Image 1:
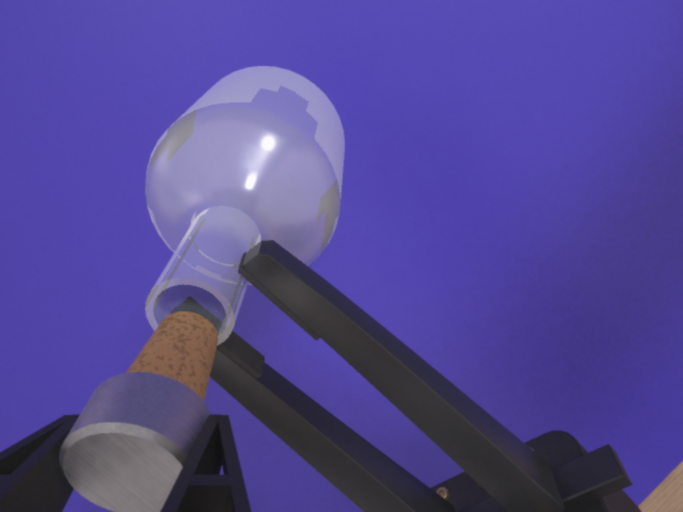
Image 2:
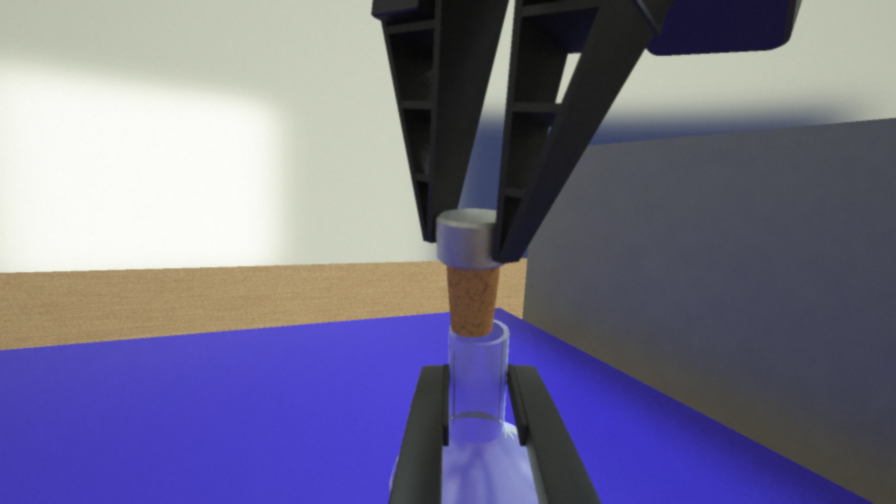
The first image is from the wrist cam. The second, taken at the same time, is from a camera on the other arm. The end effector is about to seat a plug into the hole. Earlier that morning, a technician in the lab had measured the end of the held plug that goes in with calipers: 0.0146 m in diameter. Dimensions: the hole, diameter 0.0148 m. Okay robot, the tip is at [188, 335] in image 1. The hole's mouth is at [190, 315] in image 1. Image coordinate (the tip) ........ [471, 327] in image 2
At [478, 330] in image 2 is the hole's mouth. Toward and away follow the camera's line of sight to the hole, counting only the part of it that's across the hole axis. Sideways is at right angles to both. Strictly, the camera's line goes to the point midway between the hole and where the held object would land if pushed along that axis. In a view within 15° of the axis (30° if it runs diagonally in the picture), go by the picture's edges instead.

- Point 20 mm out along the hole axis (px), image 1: [157, 385]
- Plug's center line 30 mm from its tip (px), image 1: [133, 458]
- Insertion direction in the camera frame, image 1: [0.03, -0.50, 0.87]
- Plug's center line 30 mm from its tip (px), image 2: [474, 227]
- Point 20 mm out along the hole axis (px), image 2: [480, 266]
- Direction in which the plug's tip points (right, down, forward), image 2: [-0.01, 0.95, 0.30]
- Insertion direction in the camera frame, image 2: [-0.01, 0.95, 0.30]
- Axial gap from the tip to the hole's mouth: 2.1 mm
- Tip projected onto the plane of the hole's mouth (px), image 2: [471, 334]
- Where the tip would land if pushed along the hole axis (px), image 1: [191, 328]
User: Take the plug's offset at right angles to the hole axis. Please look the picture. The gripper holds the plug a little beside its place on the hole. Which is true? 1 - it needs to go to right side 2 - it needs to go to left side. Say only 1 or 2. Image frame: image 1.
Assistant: 2
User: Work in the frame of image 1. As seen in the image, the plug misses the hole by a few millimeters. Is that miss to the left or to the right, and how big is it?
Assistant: To the right, 1.4 mm
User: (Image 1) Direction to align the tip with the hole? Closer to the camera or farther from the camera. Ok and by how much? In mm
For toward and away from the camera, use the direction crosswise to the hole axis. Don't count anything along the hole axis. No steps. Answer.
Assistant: Closer, 3.2 mm
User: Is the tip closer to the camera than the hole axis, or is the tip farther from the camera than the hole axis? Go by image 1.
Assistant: Farther
